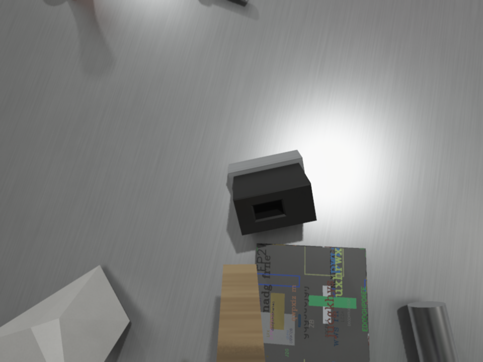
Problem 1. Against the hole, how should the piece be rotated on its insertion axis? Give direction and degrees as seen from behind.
Anticlockwise 13°

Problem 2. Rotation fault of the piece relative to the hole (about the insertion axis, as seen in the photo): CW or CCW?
CW

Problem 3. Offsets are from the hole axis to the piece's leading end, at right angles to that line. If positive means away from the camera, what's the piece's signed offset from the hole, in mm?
+12.2 mm

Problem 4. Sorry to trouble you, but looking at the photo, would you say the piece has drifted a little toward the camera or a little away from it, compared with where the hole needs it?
away

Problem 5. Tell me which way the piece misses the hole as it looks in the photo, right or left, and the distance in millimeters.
Left, 16.7 millimeters
